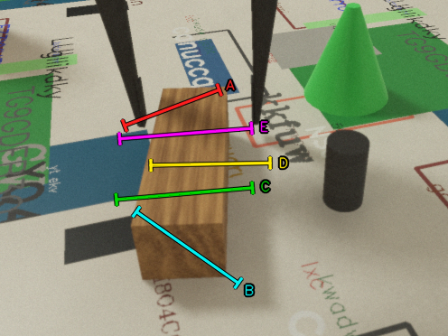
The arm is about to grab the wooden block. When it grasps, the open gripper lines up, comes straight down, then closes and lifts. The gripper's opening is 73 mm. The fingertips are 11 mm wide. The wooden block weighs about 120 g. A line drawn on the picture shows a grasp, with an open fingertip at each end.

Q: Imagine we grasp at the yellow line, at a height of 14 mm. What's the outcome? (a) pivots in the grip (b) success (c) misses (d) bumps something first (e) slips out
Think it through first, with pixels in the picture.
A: Open fingertips: [150, 165] and [270, 163]
Way in: clear.
The fingers overlap it by 24 mm from their tips.
Width at the pads: 43 mm
Once gripped, the pads press on it head-on.
Weight: about 120 g
Center of mass: [190, 170], 12 mm horizontally from the middle of where it's gripped
The pads can hold that.
Answer: b
